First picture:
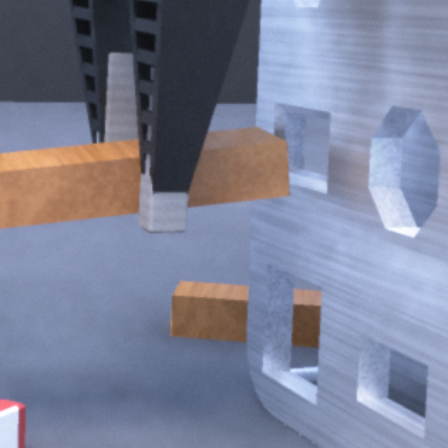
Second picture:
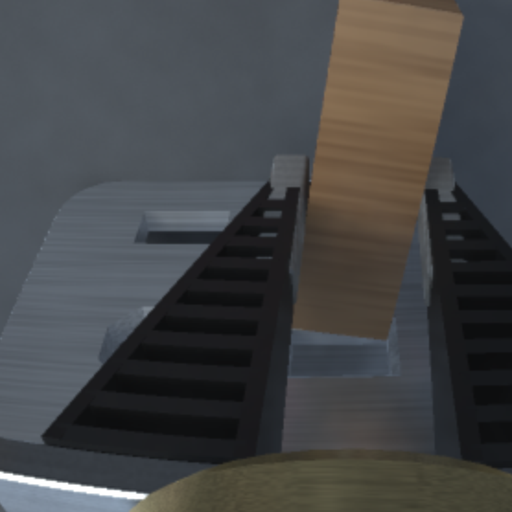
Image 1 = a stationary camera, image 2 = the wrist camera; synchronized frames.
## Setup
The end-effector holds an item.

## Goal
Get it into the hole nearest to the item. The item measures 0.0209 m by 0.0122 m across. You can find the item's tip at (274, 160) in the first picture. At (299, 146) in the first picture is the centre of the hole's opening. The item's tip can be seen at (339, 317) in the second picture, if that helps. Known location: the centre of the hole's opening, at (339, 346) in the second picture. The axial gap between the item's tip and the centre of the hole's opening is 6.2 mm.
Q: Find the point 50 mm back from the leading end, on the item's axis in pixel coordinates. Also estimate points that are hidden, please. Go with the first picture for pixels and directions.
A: (54, 184)

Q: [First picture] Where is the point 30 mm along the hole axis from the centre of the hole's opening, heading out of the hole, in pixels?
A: (176, 146)

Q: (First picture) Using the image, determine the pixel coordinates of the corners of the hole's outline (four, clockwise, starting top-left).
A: (278, 111), (325, 120), (322, 183), (275, 169)

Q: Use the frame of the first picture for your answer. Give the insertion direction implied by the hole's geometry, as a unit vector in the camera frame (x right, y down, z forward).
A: [0.95, 0.00, 0.31]

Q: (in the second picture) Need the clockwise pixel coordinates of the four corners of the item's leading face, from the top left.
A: (294, 294), (385, 306), (386, 341), (289, 329)

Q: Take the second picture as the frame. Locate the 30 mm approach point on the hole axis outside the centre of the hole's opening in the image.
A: (337, 246)

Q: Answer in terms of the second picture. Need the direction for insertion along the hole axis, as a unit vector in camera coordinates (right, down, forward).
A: [-0.01, 0.83, 0.55]

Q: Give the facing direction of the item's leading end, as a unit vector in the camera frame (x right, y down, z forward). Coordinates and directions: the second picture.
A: [-0.16, 0.88, 0.44]

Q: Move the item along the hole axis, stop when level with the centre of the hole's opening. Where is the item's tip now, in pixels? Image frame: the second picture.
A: (339, 336)

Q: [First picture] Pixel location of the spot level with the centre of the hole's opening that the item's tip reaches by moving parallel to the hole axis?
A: (299, 160)

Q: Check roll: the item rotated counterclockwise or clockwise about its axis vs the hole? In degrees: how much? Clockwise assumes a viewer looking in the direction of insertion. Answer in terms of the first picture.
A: clockwise, 3°

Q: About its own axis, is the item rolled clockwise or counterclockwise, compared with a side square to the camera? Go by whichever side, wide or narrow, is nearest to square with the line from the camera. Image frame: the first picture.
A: clockwise

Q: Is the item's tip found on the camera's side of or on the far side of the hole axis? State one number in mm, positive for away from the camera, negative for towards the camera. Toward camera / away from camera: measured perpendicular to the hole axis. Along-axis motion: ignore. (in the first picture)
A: 0.4

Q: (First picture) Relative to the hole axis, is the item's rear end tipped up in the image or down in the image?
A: down

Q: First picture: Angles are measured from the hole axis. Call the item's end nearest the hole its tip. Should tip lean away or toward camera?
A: away

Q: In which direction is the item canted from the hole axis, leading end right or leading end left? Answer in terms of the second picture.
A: left

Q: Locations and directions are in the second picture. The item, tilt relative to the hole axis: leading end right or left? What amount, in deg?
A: left, 9°

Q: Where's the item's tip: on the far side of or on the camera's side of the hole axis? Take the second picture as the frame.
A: far side

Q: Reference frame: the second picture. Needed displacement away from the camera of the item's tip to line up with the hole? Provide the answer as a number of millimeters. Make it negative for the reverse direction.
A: -3.1
